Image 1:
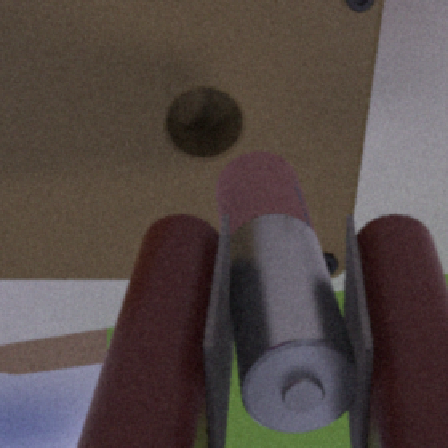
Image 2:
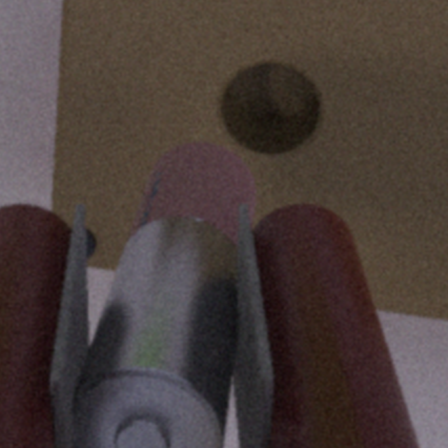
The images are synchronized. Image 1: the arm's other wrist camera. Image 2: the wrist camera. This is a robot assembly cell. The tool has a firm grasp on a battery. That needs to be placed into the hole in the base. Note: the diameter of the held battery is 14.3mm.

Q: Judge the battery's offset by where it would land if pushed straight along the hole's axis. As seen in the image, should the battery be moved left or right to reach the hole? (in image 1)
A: Left
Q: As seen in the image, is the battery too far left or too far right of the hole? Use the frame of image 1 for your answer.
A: Too far right
